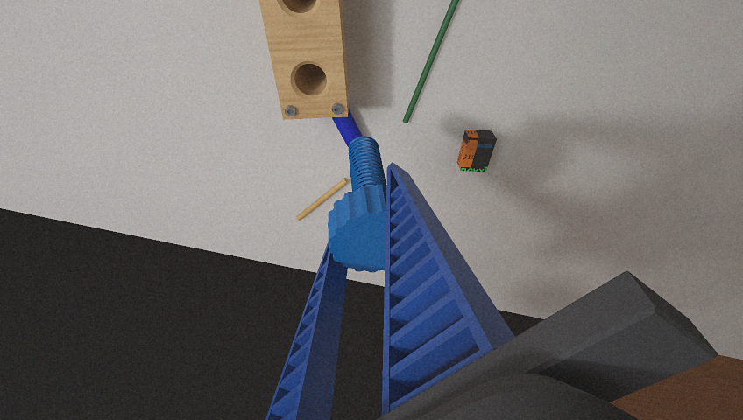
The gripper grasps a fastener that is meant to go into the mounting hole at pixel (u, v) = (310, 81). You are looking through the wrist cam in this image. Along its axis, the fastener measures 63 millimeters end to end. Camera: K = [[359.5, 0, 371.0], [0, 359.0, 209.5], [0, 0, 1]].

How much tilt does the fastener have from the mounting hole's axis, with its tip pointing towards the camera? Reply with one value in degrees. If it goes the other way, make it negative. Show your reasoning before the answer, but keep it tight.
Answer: If it were straight, the fastener would be seen about 30° from end-on
It's seen about 37° from end-on
Its back end leans 37 - 30 = 7° further from the camera, so its tip points nearer to the camera
So: 7
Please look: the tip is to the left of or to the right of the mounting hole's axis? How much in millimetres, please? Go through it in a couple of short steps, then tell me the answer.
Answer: Tip at (363, 148), mounting hole at (310, 81)
Gap along the axis ≈ 36.0 mm
Pushed straight in, it lands at (362, 117)
Its miss has a component of 54.9 px to the right
Scale that way ≈ 1.78 px/mm
Offset = 54.9 / 1.78 = 30.8 mm
So: Right, 30.8 mm
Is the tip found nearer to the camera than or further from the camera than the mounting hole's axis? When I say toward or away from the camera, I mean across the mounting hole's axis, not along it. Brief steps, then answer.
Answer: Tip at (363, 148), mounting hole at (310, 81)
Gap along the axis ≈ 36.0 mm
Pushed straight in, it lands at (362, 117)
Its miss has a component of 29.0 px further from the camera
Scale that way ≈ 1.7 px/mm
Offset = 29.0 / 1.7 = 17.1 mm
So: Further
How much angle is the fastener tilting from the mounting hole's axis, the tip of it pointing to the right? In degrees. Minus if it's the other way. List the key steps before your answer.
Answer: Tip at (363, 148)
50 mm back along its center line: (374, 220)
If it were straight, that would be at (365, 210)
The difference has a component of 10.5 px to the right
At about 2.44 px/mm, that's 10.5 / 2.44 = 4.3 mm
Its back end leans asin(4.3 / 50) = 5° that way, so its tip points to the left
So: -5
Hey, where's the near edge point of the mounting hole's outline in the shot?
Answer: (311, 65)
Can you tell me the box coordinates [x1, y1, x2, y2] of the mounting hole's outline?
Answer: [294, 64, 326, 96]
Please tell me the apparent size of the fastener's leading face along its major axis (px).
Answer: 28 px
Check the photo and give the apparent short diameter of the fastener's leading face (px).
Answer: 23 px
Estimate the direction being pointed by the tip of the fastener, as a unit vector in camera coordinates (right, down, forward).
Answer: [-0.11, -0.72, 0.68]
